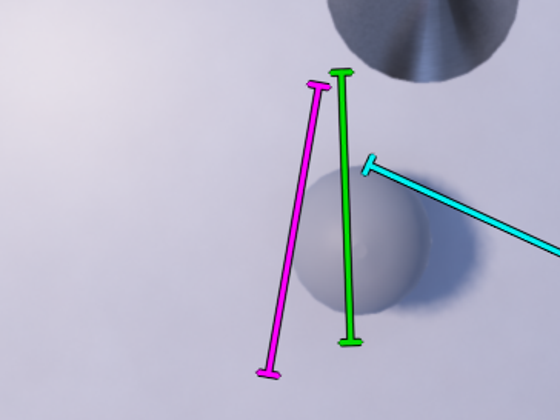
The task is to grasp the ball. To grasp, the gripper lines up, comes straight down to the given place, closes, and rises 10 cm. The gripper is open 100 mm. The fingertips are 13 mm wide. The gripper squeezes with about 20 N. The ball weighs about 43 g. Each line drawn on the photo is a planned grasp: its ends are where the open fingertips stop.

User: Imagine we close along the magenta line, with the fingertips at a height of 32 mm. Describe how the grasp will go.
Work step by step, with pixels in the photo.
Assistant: Open fingertips: (268, 374) and (318, 85)
Way in: clear.
The fingers overlap it by 13 mm from their tips.
They only catch its edge, so the first finger pushes it aside.
Answer: A finger catches its edge, and pushes it aside.
